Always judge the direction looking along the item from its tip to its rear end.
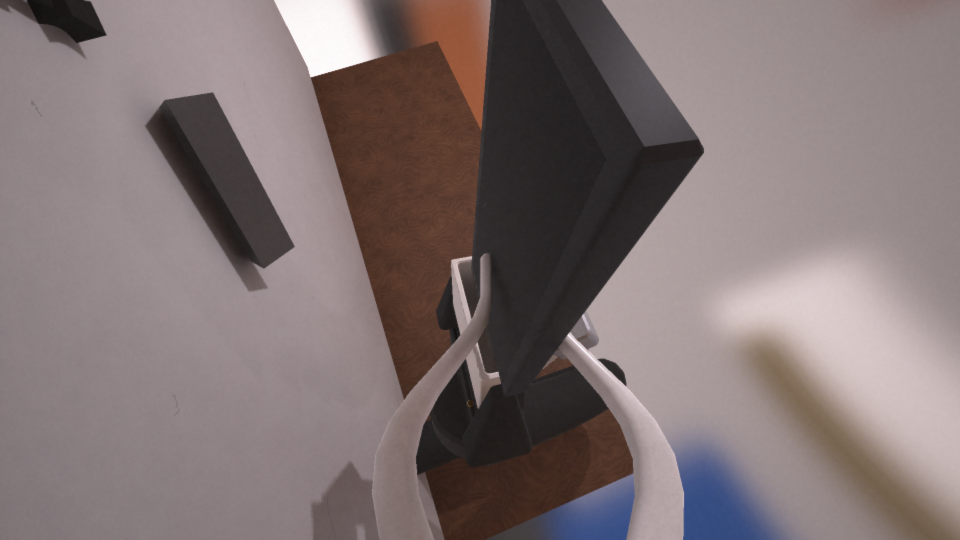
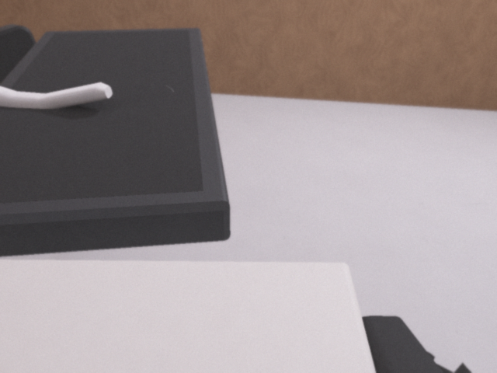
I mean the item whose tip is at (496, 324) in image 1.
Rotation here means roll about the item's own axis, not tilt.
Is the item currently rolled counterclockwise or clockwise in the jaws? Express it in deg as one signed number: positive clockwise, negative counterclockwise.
13
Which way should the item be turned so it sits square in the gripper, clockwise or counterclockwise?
Counterclockwise
